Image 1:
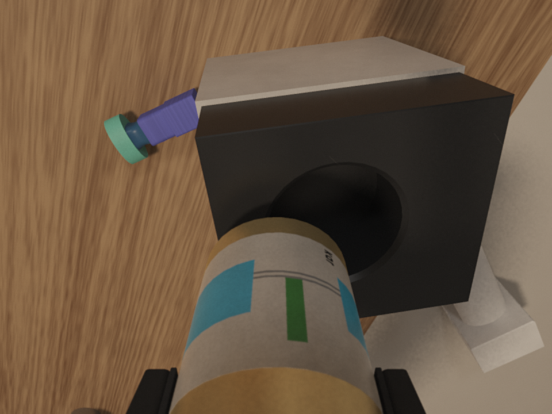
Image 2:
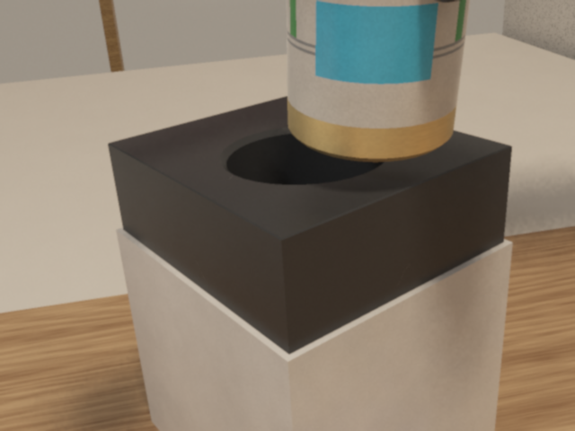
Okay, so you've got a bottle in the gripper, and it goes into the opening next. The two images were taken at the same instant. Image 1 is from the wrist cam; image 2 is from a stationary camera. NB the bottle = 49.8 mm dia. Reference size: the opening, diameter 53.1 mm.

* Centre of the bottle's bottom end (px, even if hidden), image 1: [276, 272]
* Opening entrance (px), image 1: [336, 230]
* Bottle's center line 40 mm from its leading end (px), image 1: [276, 369]
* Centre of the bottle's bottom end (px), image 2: [369, 128]
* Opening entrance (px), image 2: [304, 151]
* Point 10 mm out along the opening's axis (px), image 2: [303, 123]
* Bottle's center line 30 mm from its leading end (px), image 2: [374, 30]
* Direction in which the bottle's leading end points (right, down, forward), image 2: [0.01, 0.86, 0.51]
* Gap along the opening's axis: 12.4 mm
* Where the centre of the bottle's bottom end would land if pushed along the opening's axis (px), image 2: [369, 166]
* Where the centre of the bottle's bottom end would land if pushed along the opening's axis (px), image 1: [272, 251]
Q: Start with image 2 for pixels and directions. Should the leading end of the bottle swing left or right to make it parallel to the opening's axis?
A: Right
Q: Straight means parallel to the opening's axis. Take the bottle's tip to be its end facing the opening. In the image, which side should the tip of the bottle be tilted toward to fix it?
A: Right
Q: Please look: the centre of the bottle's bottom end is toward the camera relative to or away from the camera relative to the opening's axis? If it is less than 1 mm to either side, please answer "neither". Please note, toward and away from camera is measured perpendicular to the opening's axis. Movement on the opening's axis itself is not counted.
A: Toward
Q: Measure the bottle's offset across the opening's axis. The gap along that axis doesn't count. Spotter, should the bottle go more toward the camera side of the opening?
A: No
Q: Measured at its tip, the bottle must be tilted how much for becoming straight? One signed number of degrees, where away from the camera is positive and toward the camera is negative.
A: -5°
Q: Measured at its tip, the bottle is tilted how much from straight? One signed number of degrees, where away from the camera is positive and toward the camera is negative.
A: +5°
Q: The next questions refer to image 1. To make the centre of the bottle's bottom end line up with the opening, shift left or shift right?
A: Right
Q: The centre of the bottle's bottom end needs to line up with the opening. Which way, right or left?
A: Right
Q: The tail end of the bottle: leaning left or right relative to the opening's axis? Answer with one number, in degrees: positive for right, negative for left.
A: -6
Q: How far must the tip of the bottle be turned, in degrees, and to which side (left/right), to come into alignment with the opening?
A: 6 degrees, left
